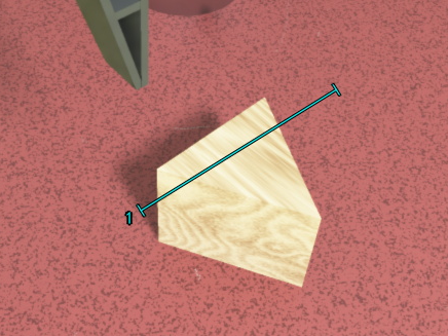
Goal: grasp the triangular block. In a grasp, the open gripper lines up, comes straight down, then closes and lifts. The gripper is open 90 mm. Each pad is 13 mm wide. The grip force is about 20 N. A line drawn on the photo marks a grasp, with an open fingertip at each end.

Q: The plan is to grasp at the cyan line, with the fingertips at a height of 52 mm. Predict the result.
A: The fingers miss it, and close on air.
